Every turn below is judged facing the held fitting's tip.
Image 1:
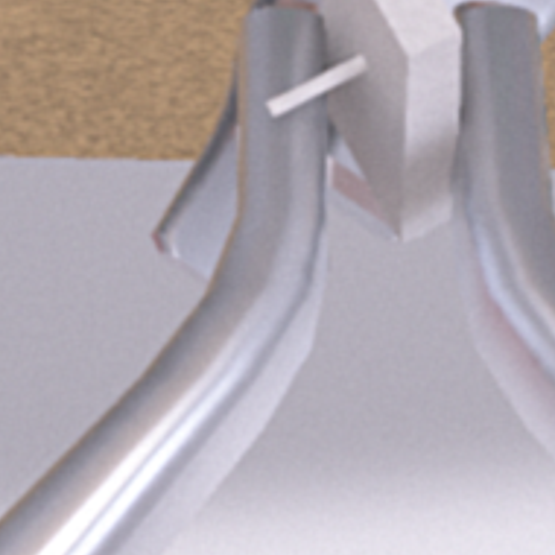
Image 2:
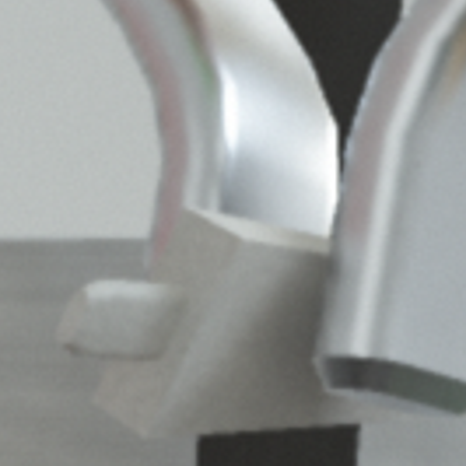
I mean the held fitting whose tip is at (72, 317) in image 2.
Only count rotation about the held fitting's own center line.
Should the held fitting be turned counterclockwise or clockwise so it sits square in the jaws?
counterclockwise

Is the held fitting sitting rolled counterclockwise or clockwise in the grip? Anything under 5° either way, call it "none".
clockwise
